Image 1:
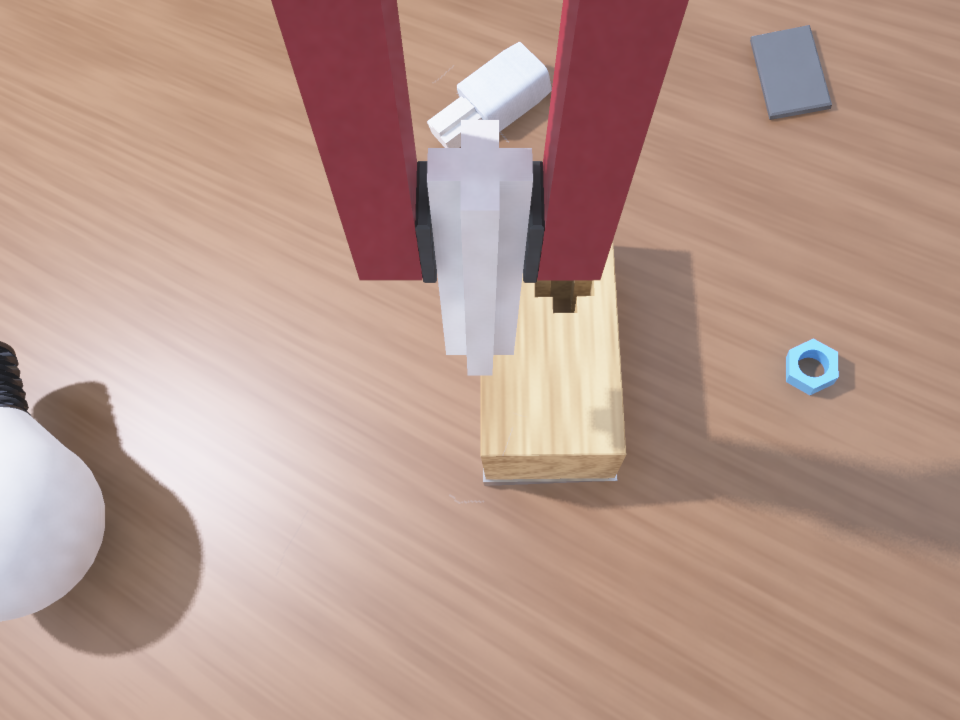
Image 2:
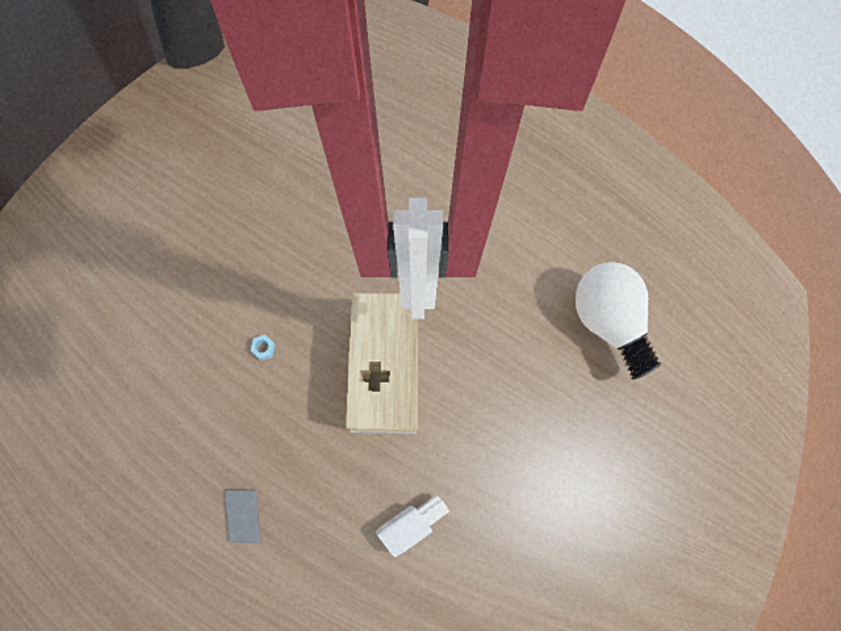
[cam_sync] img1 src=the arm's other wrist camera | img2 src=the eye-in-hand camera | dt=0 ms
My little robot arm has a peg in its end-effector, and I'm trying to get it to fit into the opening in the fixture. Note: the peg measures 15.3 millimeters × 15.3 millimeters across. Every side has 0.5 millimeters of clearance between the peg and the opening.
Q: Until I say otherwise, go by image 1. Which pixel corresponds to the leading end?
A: (479, 343)
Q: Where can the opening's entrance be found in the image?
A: (564, 285)
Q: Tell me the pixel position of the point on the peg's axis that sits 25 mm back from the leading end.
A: (479, 298)
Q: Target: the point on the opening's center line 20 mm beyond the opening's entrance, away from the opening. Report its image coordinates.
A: (567, 252)
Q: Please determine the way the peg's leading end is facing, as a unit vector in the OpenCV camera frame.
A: [0.00, 0.34, 0.94]
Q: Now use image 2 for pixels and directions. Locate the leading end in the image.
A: (418, 303)
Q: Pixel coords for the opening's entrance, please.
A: (374, 376)
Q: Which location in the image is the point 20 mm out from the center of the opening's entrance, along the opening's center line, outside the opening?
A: (372, 368)
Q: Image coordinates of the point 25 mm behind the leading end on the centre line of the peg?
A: (418, 281)
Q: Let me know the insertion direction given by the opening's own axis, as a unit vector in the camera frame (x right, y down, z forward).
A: [-0.05, 0.34, 0.94]
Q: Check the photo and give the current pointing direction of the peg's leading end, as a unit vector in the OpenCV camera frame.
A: [0.00, 0.34, 0.94]
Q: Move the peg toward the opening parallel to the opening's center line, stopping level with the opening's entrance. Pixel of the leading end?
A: (415, 325)
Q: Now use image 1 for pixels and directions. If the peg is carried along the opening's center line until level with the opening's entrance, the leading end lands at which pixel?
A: (486, 387)
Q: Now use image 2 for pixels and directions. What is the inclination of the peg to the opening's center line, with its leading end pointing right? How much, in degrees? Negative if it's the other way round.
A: 3
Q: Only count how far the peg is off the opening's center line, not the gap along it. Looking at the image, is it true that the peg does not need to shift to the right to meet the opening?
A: Yes
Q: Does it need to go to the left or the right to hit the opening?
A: left
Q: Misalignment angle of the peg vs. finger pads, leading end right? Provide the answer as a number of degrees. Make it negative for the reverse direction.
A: 0
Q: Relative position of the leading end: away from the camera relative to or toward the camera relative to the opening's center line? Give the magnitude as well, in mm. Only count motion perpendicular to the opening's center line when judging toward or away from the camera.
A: 28.2 mm away
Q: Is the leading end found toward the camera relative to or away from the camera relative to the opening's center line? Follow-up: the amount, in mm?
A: 28.2 mm away
